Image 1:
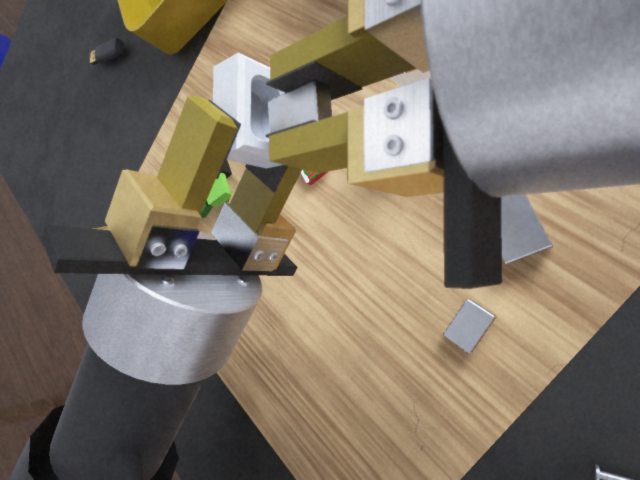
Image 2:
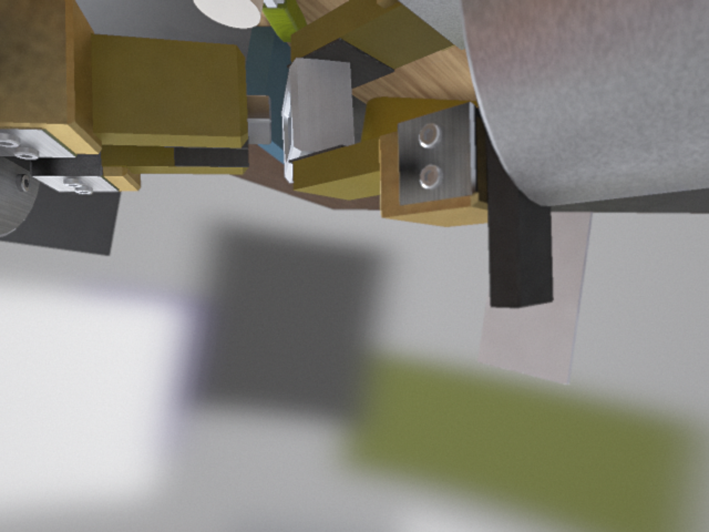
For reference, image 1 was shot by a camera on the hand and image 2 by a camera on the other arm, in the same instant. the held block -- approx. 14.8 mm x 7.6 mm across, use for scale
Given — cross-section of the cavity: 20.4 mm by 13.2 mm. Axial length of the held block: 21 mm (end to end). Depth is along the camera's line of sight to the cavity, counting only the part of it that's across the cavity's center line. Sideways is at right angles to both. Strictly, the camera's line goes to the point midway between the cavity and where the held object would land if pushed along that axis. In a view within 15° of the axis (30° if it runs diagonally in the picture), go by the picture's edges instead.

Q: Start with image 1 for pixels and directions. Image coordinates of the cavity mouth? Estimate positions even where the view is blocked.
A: [268, 110]
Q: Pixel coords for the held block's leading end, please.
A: [277, 124]
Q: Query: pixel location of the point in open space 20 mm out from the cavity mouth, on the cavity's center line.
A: [310, 94]
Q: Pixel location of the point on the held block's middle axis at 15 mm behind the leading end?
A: [309, 111]
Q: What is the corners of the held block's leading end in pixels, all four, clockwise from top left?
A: [267, 102], [282, 106], [285, 146], [270, 143]
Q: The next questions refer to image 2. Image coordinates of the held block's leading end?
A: [271, 121]
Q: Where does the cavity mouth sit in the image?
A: [287, 129]
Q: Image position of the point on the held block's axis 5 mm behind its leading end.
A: [252, 120]
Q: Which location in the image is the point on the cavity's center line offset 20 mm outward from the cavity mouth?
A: [215, 126]
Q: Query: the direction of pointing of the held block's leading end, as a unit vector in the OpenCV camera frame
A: [0.98, -0.05, 0.20]
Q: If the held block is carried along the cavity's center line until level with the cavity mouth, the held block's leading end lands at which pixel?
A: [289, 122]
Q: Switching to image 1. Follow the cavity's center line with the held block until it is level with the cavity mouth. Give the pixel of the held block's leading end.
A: [267, 127]
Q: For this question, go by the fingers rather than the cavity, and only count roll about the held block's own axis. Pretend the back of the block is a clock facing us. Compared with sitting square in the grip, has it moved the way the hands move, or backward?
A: It has moved backward, 4°.
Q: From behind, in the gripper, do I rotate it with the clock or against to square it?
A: with
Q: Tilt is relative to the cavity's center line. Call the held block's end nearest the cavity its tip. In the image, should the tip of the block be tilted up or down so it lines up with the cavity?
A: up
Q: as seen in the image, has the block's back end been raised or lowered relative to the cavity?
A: it's been raised.
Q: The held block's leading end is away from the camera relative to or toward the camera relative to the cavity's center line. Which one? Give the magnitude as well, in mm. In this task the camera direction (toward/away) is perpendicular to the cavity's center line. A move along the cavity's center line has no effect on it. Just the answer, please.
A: 3.3 mm toward
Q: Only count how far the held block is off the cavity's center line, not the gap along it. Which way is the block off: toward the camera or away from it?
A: Toward the camera, 3.3 mm.
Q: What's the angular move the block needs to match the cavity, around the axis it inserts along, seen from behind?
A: 4 degrees clockwise
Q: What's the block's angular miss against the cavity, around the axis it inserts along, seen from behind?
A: 4 degrees counterclockwise
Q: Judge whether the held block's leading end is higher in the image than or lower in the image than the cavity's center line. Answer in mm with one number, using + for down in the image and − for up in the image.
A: 5.2
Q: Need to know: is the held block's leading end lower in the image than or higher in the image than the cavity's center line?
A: Lower
